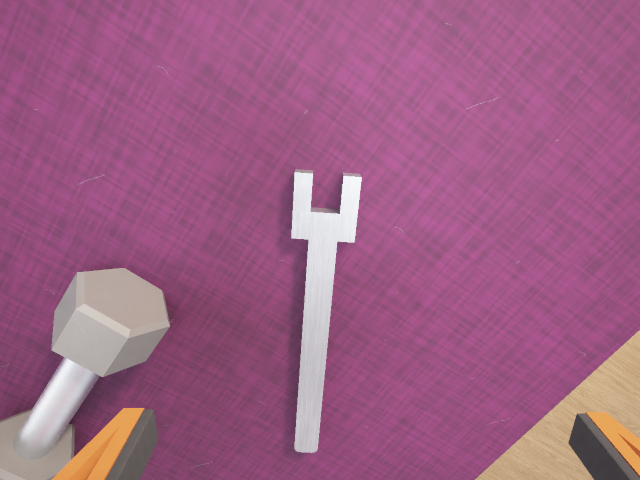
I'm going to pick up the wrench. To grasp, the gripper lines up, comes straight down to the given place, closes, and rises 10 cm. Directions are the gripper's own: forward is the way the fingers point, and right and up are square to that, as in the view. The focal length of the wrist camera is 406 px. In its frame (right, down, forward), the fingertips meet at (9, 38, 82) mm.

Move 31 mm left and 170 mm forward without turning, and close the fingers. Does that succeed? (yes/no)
no

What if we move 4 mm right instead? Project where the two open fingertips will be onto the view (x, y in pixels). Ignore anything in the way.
(178, 423) and (592, 426)
